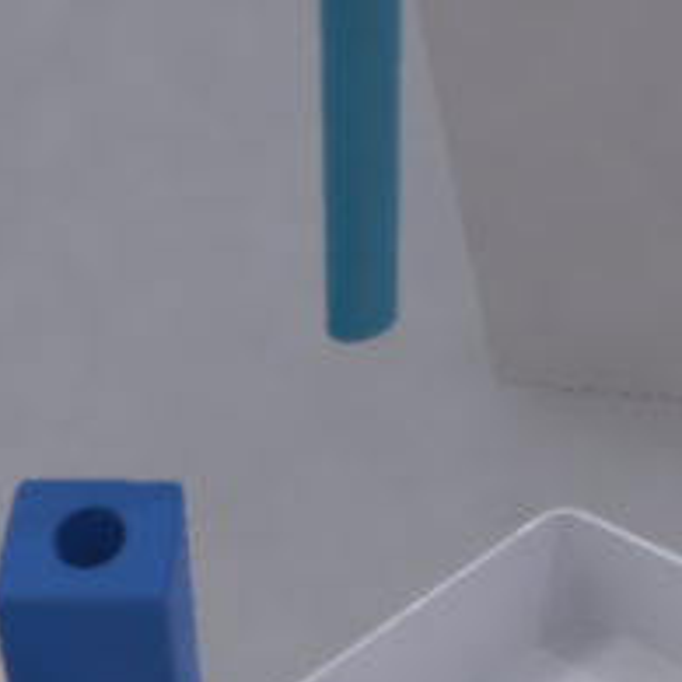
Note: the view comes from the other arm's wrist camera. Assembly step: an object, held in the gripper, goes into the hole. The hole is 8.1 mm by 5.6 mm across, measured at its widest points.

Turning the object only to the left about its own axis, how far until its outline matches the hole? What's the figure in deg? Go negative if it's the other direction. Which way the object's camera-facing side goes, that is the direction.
-31
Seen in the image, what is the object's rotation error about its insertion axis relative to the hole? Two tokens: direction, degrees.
clockwise 31
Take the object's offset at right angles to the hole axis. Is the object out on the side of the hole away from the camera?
Yes
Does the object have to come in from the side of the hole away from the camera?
Yes
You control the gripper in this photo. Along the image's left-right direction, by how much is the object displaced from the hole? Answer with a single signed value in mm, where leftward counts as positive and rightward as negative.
-22.4 mm
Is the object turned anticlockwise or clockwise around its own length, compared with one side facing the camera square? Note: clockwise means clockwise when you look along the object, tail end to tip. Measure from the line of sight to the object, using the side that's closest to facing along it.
clockwise
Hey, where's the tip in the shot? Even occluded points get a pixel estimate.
[362, 319]
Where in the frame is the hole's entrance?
[89, 536]
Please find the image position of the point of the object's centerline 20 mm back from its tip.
[360, 68]
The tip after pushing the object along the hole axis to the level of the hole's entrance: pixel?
[362, 435]
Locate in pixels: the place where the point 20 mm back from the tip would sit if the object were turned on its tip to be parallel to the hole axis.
[360, 68]
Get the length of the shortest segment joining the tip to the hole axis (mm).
25.5 mm
